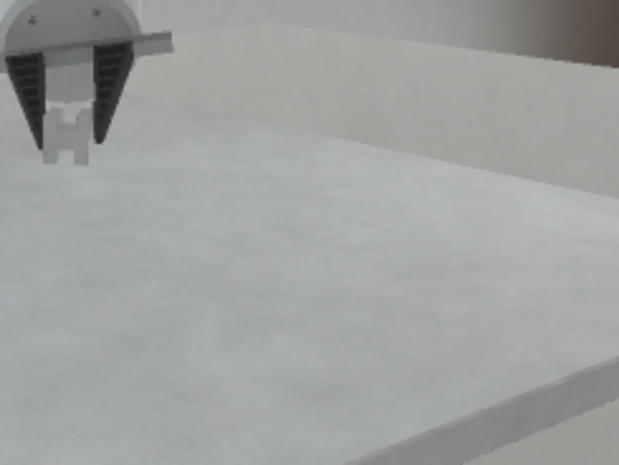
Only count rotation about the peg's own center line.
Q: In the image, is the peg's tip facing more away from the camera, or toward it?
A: toward

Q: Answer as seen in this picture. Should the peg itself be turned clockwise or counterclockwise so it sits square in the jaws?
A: counterclockwise

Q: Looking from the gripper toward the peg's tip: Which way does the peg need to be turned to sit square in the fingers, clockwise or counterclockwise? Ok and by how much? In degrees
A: 8° clockwise

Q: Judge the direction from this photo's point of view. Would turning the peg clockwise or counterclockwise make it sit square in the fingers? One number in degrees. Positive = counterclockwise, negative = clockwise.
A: +8
